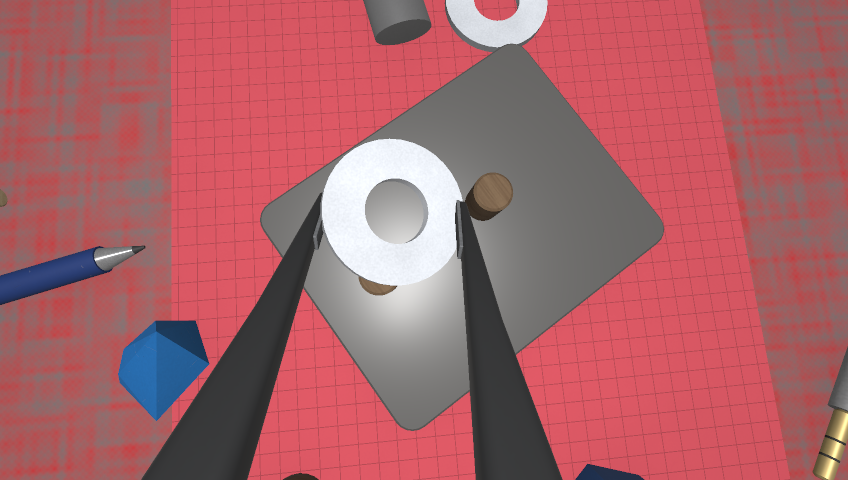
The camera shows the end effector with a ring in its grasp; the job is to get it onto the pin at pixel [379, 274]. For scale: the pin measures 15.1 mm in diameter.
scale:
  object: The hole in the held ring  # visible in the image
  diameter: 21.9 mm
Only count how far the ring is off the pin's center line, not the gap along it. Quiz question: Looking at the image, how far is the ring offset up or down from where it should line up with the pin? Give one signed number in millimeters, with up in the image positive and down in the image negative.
+21 mm

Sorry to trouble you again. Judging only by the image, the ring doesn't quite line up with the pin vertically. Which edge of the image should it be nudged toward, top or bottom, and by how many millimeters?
Bottom, 21 mm

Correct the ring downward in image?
Yes

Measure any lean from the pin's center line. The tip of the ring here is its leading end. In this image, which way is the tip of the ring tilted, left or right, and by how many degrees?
Left, 18 degrees

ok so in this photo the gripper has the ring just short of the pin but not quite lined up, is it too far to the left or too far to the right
too far to the right
